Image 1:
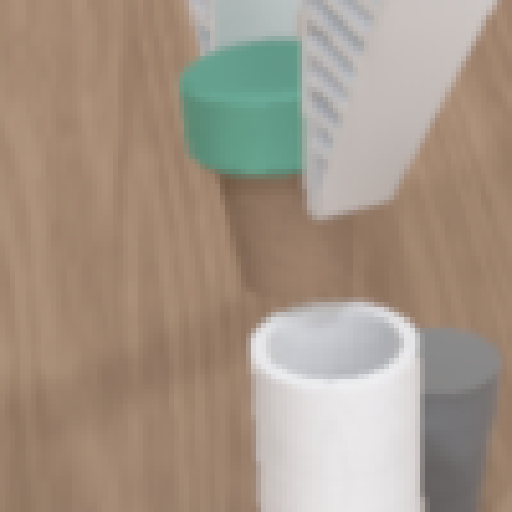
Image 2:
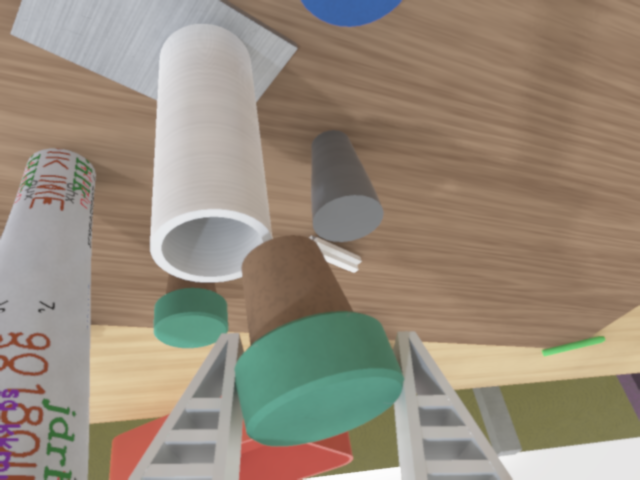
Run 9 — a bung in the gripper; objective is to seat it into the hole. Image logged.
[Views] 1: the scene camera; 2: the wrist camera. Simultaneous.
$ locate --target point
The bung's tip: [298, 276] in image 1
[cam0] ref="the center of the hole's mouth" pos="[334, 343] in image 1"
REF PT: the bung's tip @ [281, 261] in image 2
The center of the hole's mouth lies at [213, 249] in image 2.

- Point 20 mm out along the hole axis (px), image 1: [329, 227]
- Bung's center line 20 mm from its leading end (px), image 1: [284, 153]
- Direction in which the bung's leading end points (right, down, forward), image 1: [0.09, 0.89, 0.44]
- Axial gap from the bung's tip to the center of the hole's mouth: 4.6 mm
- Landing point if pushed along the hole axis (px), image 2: [279, 244]
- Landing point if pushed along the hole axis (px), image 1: [299, 301]

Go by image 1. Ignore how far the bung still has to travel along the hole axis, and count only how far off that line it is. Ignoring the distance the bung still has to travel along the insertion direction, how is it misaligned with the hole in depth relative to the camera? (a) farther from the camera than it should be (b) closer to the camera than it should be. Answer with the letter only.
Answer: a

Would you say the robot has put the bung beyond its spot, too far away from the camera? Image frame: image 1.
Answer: Yes

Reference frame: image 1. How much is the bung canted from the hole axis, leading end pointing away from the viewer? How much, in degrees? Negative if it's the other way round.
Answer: -7

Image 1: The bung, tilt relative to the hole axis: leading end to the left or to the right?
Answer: Right

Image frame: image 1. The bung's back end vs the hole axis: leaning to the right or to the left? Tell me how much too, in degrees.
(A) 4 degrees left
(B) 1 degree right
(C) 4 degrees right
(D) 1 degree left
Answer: A

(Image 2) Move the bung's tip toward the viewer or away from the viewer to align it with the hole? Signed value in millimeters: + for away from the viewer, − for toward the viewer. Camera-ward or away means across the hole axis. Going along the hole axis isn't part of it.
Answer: -0.3
